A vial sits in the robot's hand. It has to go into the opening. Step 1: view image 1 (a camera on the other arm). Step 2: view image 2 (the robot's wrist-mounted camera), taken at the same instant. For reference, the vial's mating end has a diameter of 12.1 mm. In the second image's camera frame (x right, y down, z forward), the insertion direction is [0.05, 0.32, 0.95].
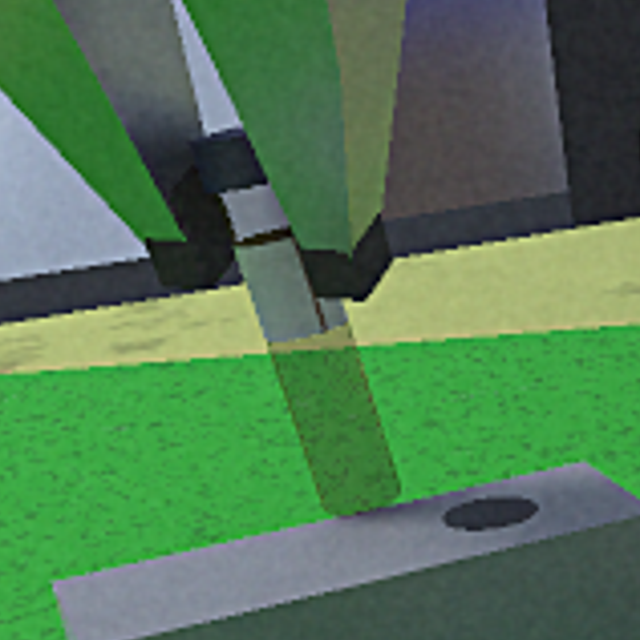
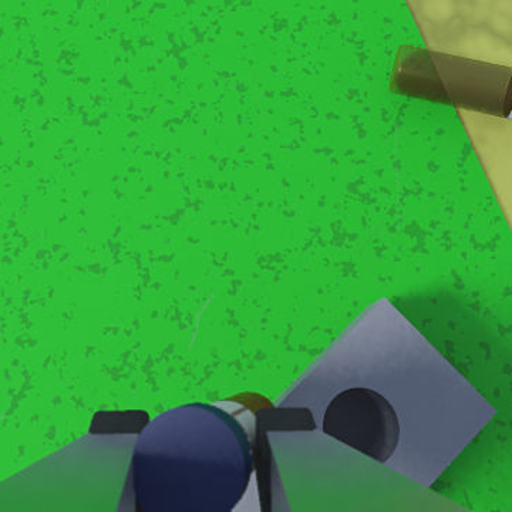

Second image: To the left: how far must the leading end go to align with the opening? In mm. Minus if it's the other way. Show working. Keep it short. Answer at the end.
Leading end at [249, 425], opening at [361, 427]
Gap along the axis ≈ 0.9 mm
Pushed straight in, it lands at [249, 424]
Its miss has a component of 111.3 px to the left
Scale that way ≈ 5.3 px/mm
Offset = 111.3 / 5.3 = 21.0 mm
Final answer: -21.0

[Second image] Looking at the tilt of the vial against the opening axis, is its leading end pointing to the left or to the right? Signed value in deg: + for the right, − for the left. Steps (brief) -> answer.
Leading end at [249, 425]
50 mm back along its center line: [197, 461]
If it were straight, that would be at [245, 451]
The difference has a component of 47.7 px to the left
At about 7.56 px/mm, that's 47.7 / 7.56 = 6.3 mm
Its back end leans asin(6.3 / 50) = 7° that way, so its leading end points to the right
Final answer: 7

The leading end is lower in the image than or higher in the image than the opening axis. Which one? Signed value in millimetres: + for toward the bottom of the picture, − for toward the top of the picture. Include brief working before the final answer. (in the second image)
Leading end at [249, 425], opening at [361, 427]
Gap along the axis ≈ 0.9 mm
Pushed straight in, it lands at [249, 424]
Its miss has a component of 2.6 px toward the top of the picture
Scale that way ≈ 5.7 px/mm
Offset = 2.6 / 5.7 = 0.5 mm
Final answer: -0.5

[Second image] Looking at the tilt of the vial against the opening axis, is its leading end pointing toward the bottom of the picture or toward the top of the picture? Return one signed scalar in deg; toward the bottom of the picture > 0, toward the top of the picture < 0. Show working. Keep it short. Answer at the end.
Leading end at [249, 425]
50 mm back along its center line: [197, 461]
If it were straight, that would be at [245, 451]
The difference has a component of 10.7 px toward the bottom of the picture
At about 8.26 px/mm, that's 10.7 / 8.26 = 1.3 mm
Its back end leans asin(1.3 / 50) = 1° that way, so its leading end points toward the top of the picture
Final answer: -1
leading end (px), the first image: [364, 503]
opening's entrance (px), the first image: [490, 513]
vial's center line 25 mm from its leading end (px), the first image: [312, 347]
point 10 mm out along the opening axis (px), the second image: [367, 431]
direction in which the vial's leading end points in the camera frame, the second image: [0.18, 0.29, 0.94]
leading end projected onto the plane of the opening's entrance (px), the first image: [365, 508]

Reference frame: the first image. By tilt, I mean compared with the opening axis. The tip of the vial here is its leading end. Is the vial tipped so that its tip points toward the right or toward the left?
Its tip points toward the right.
